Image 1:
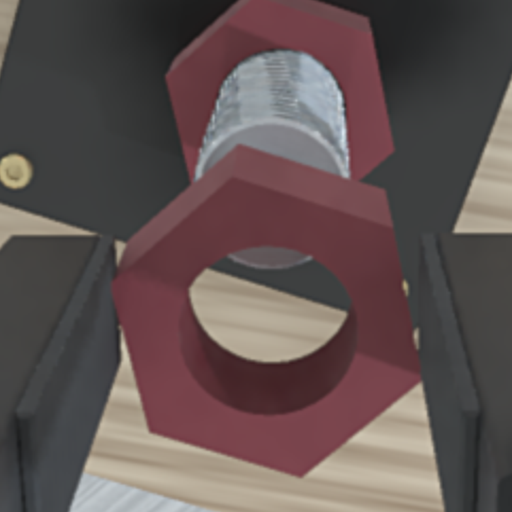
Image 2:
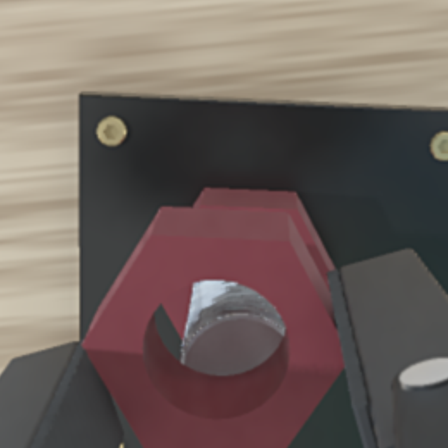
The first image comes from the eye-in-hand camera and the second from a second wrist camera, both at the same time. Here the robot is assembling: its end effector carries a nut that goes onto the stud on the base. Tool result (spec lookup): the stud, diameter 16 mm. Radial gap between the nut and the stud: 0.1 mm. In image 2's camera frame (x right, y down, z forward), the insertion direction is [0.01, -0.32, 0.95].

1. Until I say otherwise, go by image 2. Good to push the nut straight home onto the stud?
No. Shift the nut 3.1 mm right and 8.2 mm farther from the camera. Then slide it straight on.
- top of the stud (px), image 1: (271, 196)
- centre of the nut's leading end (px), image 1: (271, 285)
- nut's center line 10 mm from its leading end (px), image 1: (268, 319)
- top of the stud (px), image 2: (241, 374)
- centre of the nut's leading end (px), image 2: (221, 312)
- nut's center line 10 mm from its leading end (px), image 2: (217, 340)
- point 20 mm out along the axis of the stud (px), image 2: (238, 438)
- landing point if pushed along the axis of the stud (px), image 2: (221, 309)
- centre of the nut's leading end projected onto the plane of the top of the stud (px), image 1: (271, 280)
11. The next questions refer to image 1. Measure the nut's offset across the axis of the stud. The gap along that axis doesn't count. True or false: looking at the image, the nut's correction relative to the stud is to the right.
False
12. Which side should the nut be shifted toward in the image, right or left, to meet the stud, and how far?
Left, 0.9 mm
